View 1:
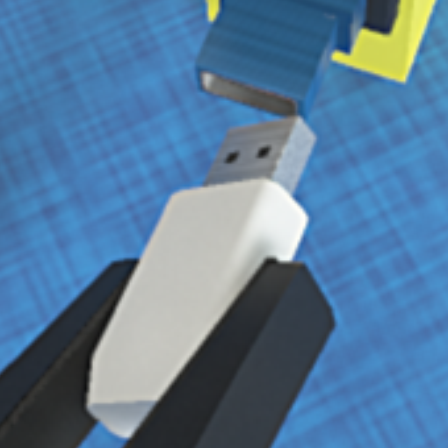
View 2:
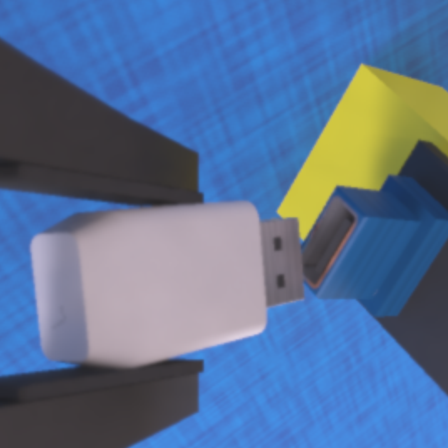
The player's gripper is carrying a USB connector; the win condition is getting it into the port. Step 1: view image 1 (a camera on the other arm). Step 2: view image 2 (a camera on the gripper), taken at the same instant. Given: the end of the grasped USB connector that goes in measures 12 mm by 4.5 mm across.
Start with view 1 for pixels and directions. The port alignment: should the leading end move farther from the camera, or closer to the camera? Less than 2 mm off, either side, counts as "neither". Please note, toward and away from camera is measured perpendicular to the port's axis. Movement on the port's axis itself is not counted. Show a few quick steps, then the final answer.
View 1: leading end at [272, 132], port at [249, 95]
View 2: leading end at [289, 258], port at [325, 242]
Let g be the gap along the axis, d the offset away from view 1's camera, and s the offset to the right in view 1
s ≈ 4.7 mm
In view 1 it looks 3.2 mm out along the axis: 0.91 g + 0.41 d = 3.2
In view 2 it looks 2.7 mm across the axis (down is positive): -0.72 d + 0.69 s = 2.7
Solving: g = 3.2 mm, d = 0.8 mm
Final answer: neither
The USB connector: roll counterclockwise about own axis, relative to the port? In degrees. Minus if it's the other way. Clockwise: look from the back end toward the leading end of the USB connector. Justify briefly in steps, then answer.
Across its leading end, its midline runs from [263, 120] to [282, 143]
Matched to the port, that would run from [273, 121] to [271, 142]
So it's rolled about 39° counterclockwise
Final answer: 39
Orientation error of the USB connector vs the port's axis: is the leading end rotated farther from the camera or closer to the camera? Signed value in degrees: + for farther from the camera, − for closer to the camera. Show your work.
If it were straight, the USB connector would be seen about 67° from end-on
It's seen about 56° from end-on
Its back end leans 67 - 56 = 11° closer to the camera, so its leading end points farther from the camera
Final answer: 11
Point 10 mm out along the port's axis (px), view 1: [221, 161]
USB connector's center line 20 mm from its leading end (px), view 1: [216, 257]
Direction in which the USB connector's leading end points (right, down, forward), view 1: [0.28, -0.68, 0.68]
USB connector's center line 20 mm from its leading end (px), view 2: [197, 274]
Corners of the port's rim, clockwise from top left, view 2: [335, 197], [356, 218], [315, 286], [295, 265]
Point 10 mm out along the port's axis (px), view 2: [276, 239]
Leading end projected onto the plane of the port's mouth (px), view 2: [304, 259]
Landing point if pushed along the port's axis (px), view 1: [281, 111]
